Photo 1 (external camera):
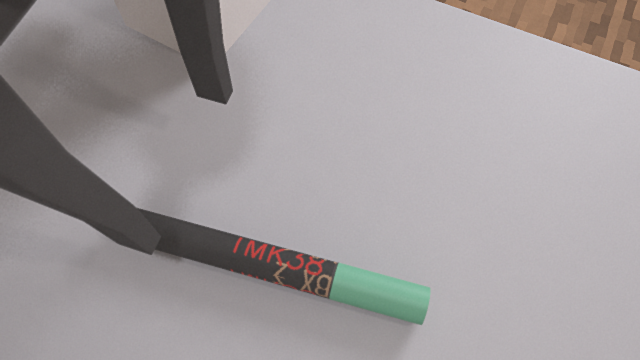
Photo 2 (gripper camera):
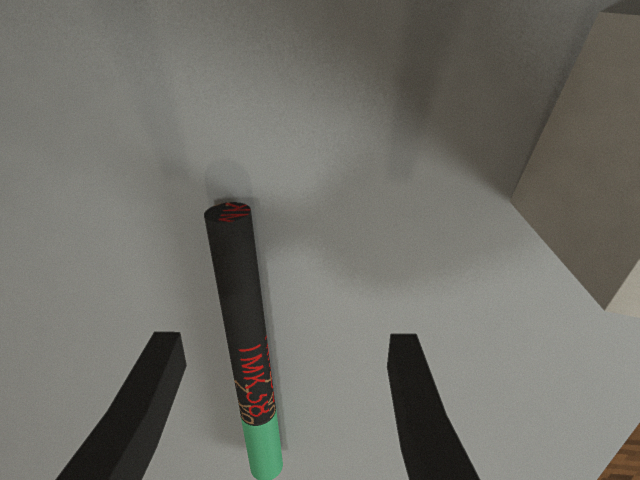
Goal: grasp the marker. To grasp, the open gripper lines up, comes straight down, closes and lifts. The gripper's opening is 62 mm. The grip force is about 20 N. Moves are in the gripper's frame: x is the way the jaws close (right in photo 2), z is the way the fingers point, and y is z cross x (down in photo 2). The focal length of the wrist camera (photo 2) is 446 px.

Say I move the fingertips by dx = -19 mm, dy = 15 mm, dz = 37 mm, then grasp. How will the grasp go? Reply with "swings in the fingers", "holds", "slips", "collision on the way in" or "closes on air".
holds
